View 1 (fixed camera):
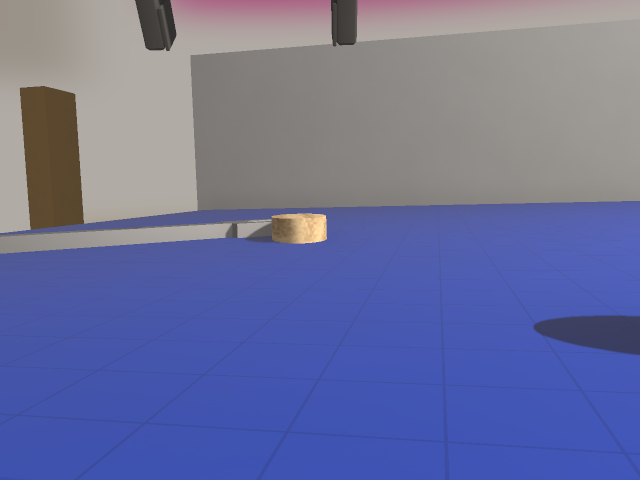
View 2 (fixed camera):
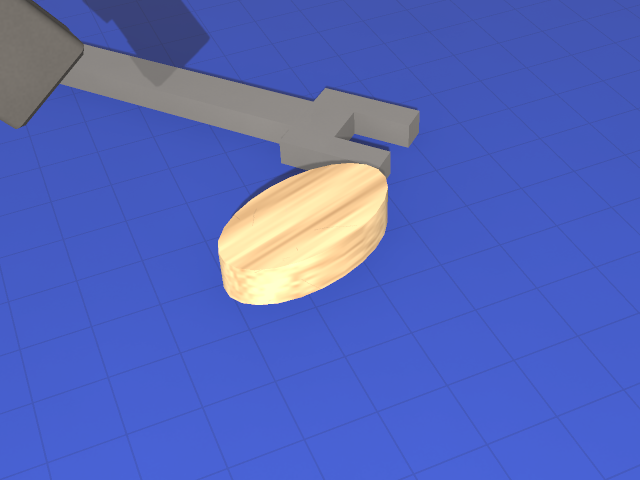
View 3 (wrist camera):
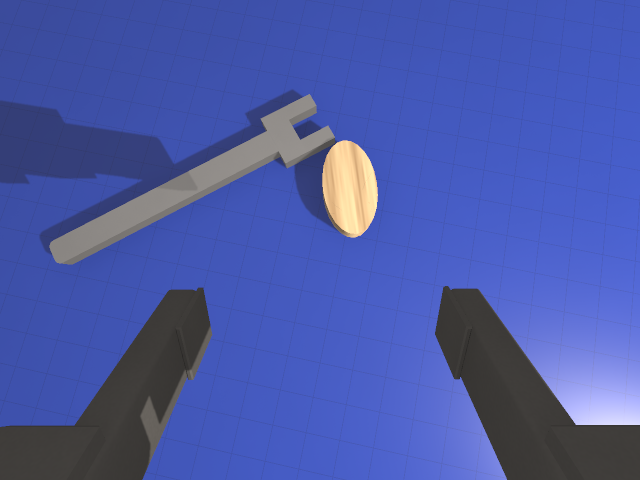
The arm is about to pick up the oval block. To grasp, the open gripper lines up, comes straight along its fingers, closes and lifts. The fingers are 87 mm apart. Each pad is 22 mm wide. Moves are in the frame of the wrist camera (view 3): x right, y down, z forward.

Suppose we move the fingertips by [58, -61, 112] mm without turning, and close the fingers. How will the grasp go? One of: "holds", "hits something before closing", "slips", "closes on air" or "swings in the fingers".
hits something before closing

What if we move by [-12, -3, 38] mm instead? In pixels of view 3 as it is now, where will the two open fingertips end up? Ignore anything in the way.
[209, 289] and [387, 288]

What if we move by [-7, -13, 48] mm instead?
[225, 266] and [393, 265]
